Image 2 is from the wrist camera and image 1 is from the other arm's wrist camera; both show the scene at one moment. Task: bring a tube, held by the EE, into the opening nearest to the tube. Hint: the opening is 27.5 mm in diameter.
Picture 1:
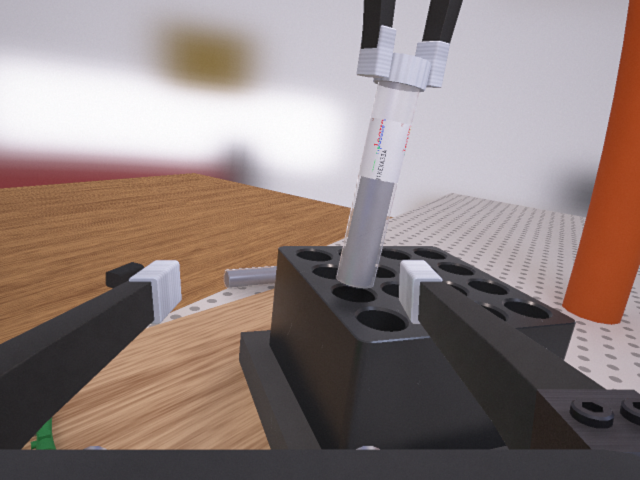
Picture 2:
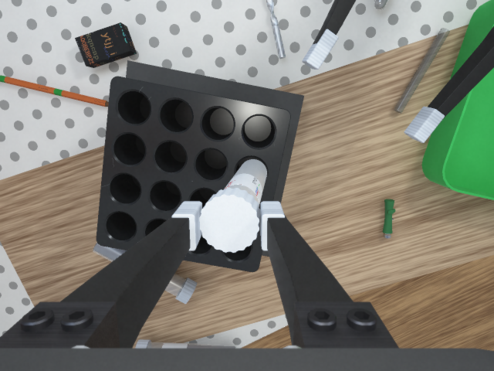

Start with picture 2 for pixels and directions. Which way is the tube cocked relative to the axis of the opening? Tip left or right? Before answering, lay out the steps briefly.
Tip at (253, 172)
50 mm back along its center line: (247, 185)
If it were straight, that would be at (253, 185)
The difference has a component of 6.4 px left
At about 1.39 px/mm, that's 6.4 / 1.39 = 4.6 mm
Its tail end leans asin(4.6 / 50) = 5° that way, so its tip points right
Final answer: Right
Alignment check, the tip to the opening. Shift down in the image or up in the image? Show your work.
Tip at (253, 172), opening at (251, 172)
Gap along the axis ≈ 7.4 mm
Pushed straight in, it lands at (253, 171)
Its miss has a component of 1.6 px up in the image
Scale that way ≈ 1.11 px/mm
Offset = 1.6 / 1.11 = 1.4 mm
Final answer: Down
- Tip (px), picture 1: (354, 282)
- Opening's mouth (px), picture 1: (353, 292)
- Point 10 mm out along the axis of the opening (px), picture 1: (356, 277)
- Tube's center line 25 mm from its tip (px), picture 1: (363, 244)
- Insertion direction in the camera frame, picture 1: [-0.11, 0.95, 0.28]
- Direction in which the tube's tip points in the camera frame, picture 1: [-0.19, 0.95, 0.23]
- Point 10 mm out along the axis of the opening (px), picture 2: (251, 174)
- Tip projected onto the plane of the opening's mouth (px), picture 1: (352, 293)
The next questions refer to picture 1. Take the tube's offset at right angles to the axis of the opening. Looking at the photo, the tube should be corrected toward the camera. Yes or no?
No
